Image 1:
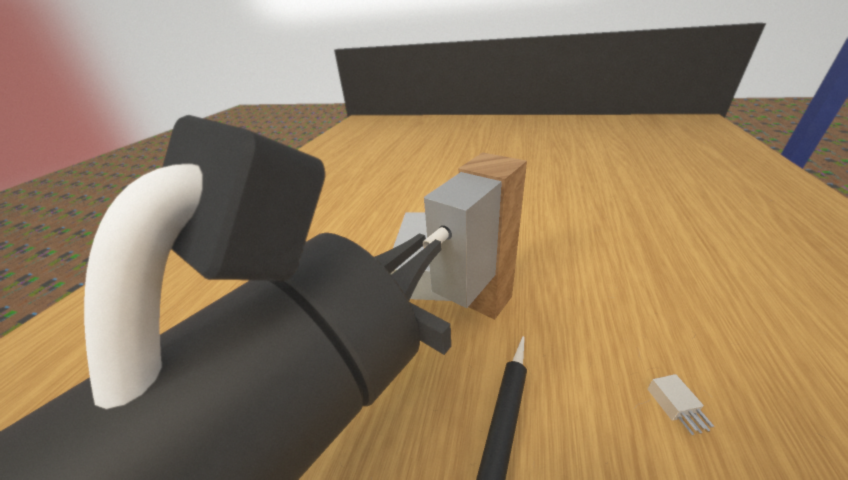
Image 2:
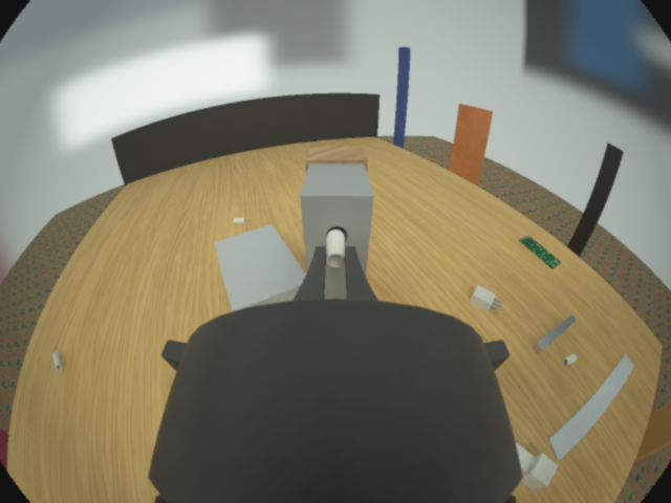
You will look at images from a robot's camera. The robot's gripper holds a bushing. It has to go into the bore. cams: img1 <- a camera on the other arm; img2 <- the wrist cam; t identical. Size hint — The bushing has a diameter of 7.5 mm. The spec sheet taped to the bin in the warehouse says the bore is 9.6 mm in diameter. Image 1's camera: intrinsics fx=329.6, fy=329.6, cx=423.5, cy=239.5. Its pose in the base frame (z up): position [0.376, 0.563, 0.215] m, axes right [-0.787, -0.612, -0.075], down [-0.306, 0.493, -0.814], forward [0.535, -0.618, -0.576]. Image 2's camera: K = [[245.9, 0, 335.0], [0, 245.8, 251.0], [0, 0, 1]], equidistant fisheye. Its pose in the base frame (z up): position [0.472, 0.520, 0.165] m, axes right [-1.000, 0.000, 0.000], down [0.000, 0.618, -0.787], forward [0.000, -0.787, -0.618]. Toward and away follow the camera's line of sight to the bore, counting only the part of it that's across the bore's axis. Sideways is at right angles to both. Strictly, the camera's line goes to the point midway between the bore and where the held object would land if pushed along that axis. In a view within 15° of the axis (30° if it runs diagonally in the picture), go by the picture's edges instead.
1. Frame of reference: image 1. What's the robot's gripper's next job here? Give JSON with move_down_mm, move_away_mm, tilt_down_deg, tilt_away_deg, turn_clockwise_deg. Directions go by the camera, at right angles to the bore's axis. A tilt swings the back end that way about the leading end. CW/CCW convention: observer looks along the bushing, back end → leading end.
{"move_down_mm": 0.5, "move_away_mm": -0.4, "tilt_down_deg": 0, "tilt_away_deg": 0, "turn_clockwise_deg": 0}
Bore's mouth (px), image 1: (445, 232)
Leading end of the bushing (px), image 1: (443, 233)
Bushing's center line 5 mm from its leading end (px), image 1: (438, 237)
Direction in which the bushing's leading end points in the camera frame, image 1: [0.61, -0.49, 0.62]
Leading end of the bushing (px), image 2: (335, 237)
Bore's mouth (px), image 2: (336, 235)
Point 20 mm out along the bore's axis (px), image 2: (337, 266)
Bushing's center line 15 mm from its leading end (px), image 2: (335, 259)
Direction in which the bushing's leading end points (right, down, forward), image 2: [0.00, -0.62, 0.79]
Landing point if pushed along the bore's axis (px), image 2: (335, 235)
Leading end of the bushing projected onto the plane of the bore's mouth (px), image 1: (444, 232)
